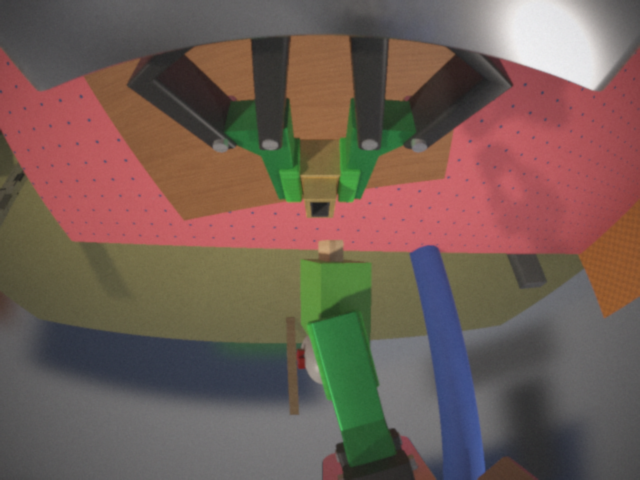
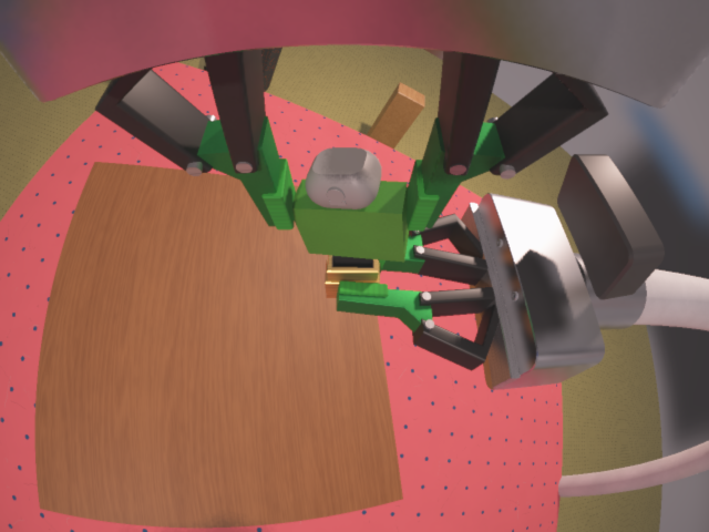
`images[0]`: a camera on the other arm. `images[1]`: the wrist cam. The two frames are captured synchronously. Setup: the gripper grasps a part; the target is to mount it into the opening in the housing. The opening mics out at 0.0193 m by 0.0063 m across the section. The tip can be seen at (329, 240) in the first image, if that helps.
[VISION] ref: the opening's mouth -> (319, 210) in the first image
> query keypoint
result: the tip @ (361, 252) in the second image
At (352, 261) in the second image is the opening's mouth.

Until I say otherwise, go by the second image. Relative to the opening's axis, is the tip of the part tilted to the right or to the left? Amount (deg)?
Right, 9°
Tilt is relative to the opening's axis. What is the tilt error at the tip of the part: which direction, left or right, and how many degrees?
Right, 9°
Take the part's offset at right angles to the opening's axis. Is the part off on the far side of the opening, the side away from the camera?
No
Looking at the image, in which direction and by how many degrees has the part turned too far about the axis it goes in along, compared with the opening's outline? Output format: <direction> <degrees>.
clockwise 12
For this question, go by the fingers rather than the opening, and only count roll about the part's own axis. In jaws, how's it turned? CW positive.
+12°
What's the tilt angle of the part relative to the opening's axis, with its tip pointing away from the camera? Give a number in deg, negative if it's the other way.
1
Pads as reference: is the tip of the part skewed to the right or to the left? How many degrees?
Right, 9°
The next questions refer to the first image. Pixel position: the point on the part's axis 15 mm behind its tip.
(330, 281)
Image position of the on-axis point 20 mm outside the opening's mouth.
(319, 261)
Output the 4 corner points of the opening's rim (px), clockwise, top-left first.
(311, 202), (328, 202), (327, 216), (312, 216)
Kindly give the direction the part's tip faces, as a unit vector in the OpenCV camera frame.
[-0.01, -1.00, 0.03]
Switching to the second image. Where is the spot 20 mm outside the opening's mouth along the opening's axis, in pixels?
(353, 235)
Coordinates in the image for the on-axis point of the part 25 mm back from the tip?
(352, 214)
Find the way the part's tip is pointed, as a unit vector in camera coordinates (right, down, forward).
[0.15, 0.55, 0.82]
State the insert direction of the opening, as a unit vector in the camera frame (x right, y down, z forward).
[-0.01, 0.56, 0.83]
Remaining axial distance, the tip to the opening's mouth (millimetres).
12.7 mm
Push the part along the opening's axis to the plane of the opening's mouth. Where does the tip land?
(360, 268)
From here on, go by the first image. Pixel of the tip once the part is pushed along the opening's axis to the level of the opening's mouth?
(329, 207)
